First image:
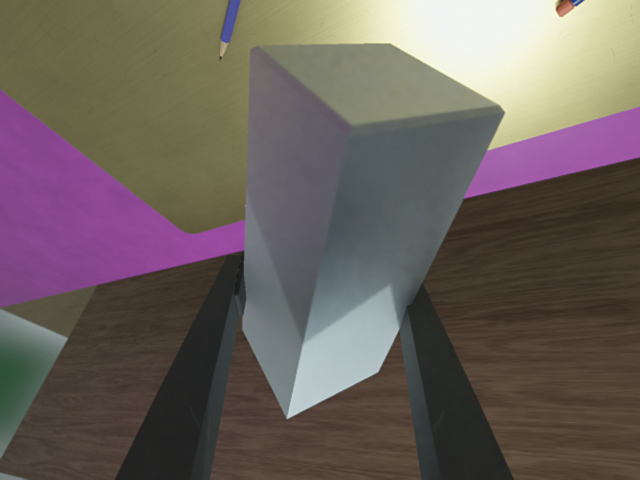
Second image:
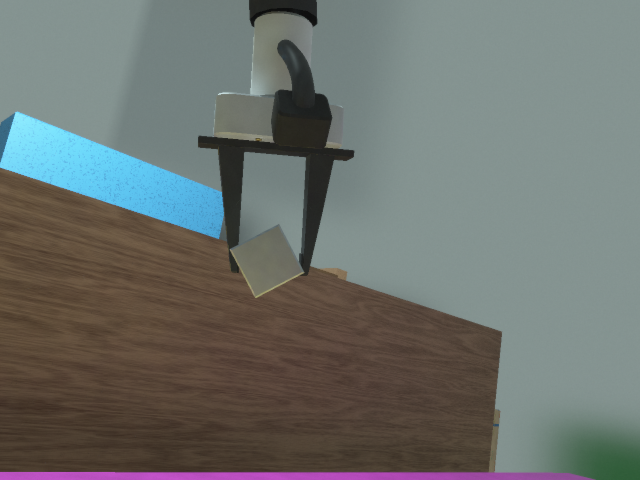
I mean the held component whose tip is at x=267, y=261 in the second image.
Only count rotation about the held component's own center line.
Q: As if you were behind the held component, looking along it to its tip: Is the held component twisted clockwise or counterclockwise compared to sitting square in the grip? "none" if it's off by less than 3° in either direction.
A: clockwise
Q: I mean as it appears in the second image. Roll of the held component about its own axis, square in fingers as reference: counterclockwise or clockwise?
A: counterclockwise
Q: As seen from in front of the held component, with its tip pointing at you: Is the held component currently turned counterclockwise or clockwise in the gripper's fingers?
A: counterclockwise
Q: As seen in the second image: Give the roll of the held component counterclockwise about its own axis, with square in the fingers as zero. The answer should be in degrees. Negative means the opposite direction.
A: +31.0
